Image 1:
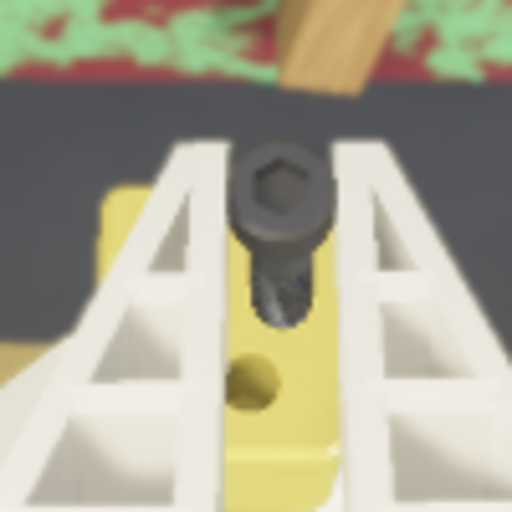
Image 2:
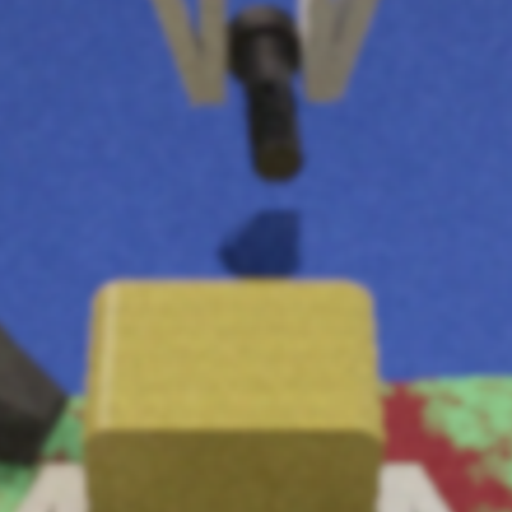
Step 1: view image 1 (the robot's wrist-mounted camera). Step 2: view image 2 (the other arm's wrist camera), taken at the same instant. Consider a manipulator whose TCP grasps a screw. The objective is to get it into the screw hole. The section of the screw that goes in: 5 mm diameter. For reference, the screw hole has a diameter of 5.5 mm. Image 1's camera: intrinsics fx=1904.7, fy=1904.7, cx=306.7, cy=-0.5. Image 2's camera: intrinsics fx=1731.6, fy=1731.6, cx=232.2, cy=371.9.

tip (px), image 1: [282, 300]
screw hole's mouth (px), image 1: [249, 382]
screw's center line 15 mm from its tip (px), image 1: [281, 220]
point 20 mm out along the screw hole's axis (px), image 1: [260, 295]
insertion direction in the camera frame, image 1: [-0.07, 0.51, 0.85]
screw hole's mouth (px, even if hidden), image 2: [262, 336]
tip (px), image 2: [278, 164]
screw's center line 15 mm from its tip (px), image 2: [265, 67]
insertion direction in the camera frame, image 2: [0.00, 0.70, -0.71]
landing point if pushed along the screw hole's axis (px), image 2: [282, 327]
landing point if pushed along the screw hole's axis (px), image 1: [268, 393]
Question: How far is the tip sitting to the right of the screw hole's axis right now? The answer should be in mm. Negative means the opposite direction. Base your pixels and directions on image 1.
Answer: 2
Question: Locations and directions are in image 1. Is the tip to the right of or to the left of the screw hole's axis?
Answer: right
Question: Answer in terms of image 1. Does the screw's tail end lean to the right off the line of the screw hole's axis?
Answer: no
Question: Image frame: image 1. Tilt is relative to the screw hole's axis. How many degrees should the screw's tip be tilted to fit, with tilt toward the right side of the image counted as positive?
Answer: -3°
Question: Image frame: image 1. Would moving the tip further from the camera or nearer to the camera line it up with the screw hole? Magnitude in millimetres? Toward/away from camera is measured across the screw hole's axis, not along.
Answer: further, 1 mm
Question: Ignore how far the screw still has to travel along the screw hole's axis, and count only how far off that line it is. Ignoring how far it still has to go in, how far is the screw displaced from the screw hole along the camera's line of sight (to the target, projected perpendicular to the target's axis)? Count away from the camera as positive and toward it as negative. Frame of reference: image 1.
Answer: -1 mm
